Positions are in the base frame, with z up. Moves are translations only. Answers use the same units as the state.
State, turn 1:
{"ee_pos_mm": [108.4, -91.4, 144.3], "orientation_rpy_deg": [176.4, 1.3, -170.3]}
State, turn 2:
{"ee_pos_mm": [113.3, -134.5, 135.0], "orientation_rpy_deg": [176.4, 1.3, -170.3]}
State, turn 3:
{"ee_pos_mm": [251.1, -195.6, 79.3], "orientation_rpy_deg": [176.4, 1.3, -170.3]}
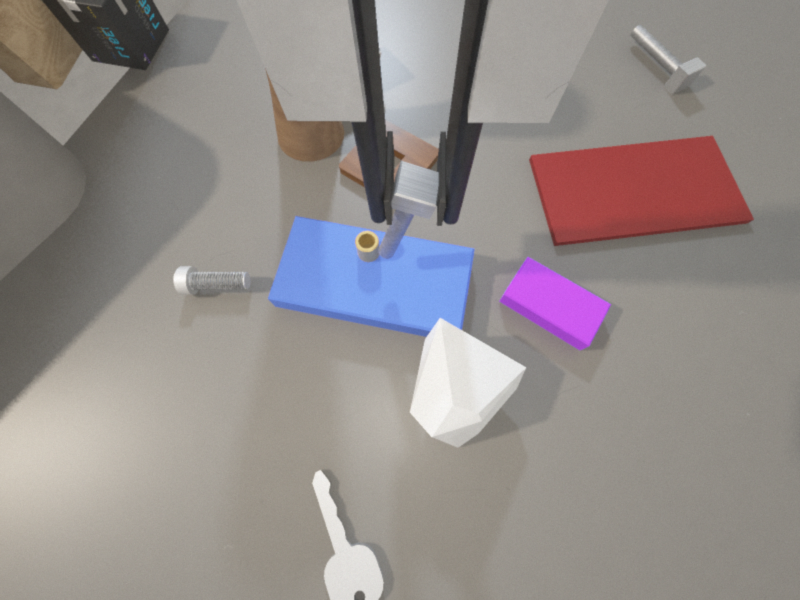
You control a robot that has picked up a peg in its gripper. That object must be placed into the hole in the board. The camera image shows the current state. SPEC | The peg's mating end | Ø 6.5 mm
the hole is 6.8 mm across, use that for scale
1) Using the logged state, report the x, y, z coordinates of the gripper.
[251.1, -195.6, 79.3]
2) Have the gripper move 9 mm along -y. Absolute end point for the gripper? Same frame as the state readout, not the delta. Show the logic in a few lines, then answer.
Now at [251.1, -195.6, 79.3]
Move by [0.0, -9.0, 0.0]
x: 251.1 + 0.0 = 251.1
y: -195.6 - 9.0 = -204.6
z: 79.3 + 0.0 = 79.3
Answer: [251.1, -204.6, 79.3]
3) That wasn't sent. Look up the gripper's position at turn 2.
[113.3, -134.5, 135.0]
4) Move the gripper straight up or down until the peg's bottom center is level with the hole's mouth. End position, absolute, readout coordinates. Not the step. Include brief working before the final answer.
Now at [251.1, -195.6, 79.3]
Move by [0.0, 0.0, -3.4]
x: 251.1 + 0.0 = 251.1
y: -195.6 + 0.0 = -195.6
z: 79.3 - 3.4 = 75.9
Answer: [251.1, -195.6, 75.9]
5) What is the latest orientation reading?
[176.4, 1.3, -170.3]
